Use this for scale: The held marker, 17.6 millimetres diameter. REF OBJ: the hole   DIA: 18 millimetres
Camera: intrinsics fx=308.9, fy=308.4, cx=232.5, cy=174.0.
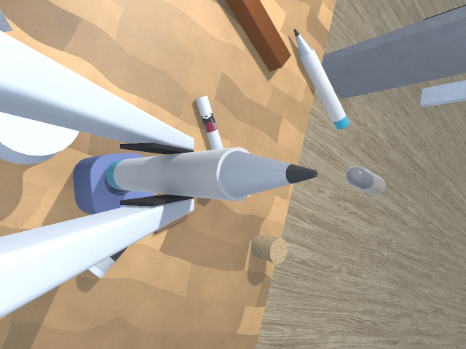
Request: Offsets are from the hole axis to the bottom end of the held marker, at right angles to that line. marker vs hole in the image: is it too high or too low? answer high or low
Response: high
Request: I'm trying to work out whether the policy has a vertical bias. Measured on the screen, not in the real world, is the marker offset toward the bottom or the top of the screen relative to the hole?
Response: Top
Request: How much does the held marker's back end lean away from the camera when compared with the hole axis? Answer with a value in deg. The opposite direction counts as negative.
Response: 0
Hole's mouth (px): [119, 180]
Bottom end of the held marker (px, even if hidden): [120, 174]
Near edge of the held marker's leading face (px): [107, 174]
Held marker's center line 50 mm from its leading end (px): [158, 174]
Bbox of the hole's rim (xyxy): [104, 165, 134, 195]
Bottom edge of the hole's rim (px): [119, 195]
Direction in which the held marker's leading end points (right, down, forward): [-0.63, 0.00, 0.77]
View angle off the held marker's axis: 19°
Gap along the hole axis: 2.8 mm
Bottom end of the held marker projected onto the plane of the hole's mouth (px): [119, 174]
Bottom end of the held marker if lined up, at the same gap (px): [121, 180]
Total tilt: 0°
